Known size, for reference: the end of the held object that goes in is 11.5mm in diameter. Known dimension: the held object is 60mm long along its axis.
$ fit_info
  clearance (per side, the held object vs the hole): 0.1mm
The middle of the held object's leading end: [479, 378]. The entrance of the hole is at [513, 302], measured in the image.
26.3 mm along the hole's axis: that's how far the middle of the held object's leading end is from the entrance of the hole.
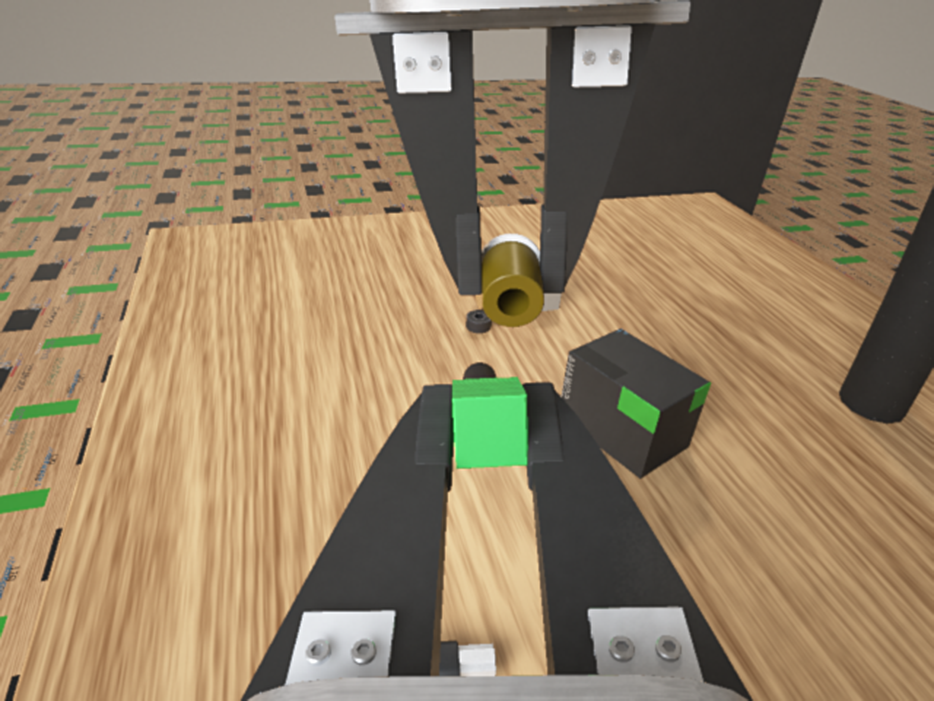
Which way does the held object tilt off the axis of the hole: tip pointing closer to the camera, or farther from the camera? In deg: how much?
26° farther
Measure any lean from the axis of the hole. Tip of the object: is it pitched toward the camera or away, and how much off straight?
Away, 26°
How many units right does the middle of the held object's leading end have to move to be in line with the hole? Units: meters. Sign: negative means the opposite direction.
0.0128
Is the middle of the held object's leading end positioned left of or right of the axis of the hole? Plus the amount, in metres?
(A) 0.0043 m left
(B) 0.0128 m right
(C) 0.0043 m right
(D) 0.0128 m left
D
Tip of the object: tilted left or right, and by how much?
Left by 4°
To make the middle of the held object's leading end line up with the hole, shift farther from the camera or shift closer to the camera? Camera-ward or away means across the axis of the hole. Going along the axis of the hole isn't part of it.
closer
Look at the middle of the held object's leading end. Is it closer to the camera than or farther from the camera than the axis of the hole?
farther
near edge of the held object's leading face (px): [478, 362]
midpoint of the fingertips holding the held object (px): [488, 396]
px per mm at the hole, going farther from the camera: 2.4
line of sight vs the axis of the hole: 32°
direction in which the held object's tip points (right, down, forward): [-0.04, -0.19, 0.98]
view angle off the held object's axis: 13°
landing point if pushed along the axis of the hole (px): [479, 334]
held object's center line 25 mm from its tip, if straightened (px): [479, 430]
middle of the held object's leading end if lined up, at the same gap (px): [516, 345]
